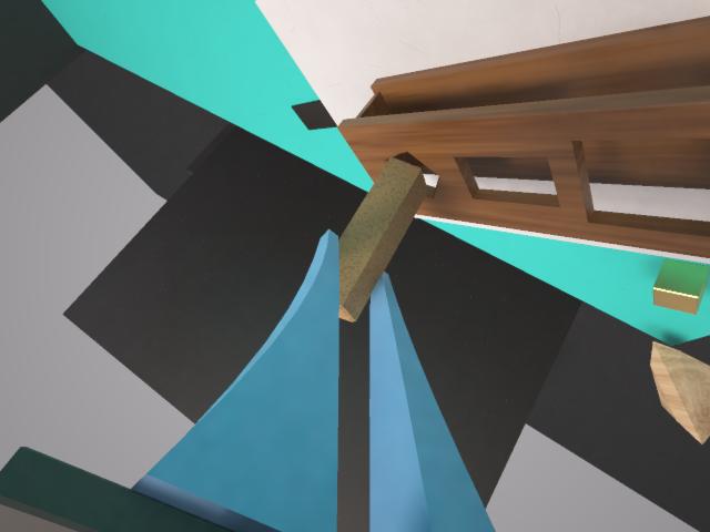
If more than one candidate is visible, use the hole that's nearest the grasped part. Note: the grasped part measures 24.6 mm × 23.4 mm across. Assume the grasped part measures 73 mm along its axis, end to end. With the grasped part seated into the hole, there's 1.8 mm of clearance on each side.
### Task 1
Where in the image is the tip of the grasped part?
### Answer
[406, 175]

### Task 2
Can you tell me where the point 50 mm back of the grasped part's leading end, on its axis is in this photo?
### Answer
[354, 262]

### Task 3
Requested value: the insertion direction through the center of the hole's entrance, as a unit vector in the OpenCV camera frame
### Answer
[0.55, -0.79, 0.29]

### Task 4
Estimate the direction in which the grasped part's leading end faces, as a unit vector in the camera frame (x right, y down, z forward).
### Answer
[0.48, -0.82, 0.32]

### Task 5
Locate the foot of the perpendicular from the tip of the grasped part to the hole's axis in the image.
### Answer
[408, 181]

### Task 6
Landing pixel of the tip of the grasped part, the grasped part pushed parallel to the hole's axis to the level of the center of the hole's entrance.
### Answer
[409, 169]

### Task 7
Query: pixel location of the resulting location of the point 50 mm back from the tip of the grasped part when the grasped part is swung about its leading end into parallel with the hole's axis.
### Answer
[346, 258]

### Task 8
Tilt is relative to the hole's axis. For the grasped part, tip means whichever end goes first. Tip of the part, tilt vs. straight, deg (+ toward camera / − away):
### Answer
-2°

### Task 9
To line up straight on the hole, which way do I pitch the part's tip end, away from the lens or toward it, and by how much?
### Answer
Toward the lens, 2°

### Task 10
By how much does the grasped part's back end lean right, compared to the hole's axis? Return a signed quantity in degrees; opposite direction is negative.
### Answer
4

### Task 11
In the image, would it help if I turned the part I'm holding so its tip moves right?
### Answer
Yes

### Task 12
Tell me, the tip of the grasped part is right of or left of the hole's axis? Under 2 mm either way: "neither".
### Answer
left

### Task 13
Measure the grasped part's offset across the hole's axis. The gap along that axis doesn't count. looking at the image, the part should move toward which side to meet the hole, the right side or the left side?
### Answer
the right side

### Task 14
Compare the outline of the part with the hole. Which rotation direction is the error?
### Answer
Counterclockwise

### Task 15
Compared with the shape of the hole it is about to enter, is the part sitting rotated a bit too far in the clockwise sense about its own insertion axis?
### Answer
No

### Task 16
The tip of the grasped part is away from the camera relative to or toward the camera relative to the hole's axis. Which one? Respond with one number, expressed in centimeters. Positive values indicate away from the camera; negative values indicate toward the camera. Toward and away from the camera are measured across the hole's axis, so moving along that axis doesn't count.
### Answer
-0.3

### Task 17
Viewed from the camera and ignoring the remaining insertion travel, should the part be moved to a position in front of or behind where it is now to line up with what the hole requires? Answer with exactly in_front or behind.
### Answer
behind
